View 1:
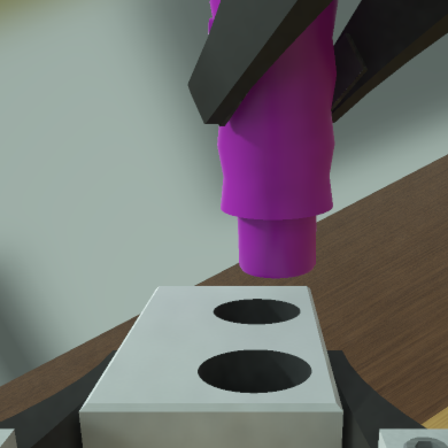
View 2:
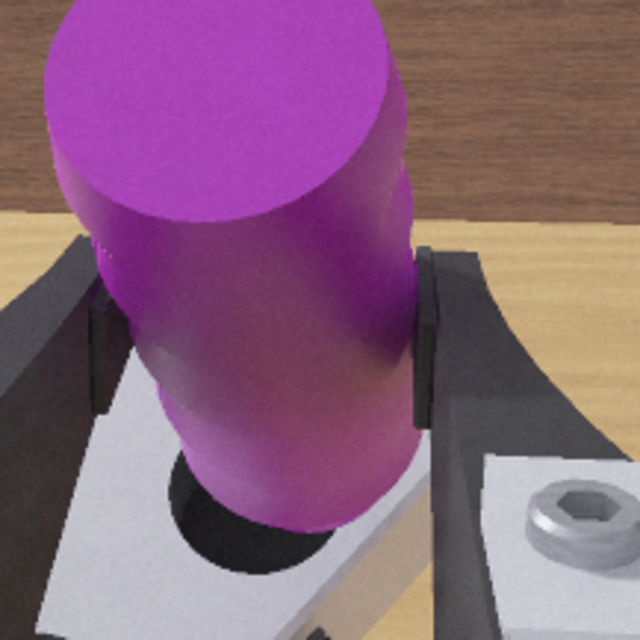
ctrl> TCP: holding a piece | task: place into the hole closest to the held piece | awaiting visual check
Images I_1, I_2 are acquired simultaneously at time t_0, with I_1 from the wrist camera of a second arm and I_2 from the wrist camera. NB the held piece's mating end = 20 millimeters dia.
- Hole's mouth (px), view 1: (256, 310)
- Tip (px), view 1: (277, 266)
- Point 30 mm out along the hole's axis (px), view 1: (256, 193)
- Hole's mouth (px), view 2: (258, 488)
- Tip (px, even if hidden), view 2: (313, 455)
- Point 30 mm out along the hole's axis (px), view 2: (247, 384)
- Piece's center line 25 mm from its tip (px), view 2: (292, 374)
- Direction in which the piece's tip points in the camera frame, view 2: [0.07, 0.46, 0.88]
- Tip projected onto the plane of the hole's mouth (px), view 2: (314, 488)
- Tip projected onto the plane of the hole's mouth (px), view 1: (277, 305)
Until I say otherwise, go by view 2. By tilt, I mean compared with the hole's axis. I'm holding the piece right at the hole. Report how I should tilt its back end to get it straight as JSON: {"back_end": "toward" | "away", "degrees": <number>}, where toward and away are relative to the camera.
{"back_end": "away", "degrees": 3}
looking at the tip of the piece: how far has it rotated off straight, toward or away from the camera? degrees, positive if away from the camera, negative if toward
+3°
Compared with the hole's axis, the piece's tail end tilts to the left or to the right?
Left
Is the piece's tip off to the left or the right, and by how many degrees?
The right, 5°
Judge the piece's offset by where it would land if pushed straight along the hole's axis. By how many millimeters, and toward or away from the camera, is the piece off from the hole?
0.6 mm toward the camera.
